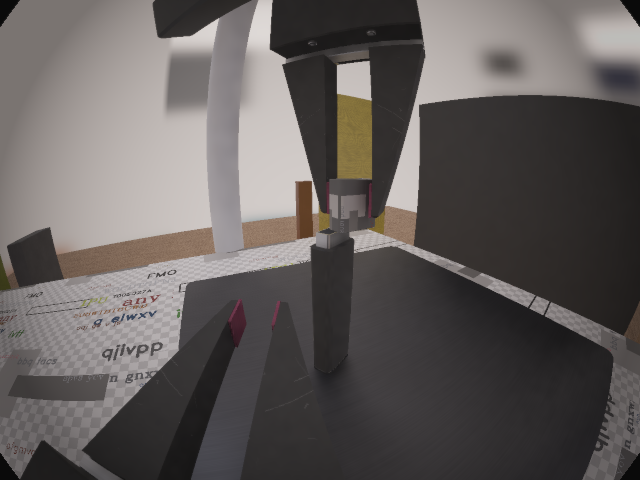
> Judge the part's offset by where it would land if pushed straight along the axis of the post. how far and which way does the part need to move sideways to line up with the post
11.8 mm left
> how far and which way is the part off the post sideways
11.8 mm right
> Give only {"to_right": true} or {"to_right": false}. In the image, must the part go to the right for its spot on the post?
{"to_right": false}
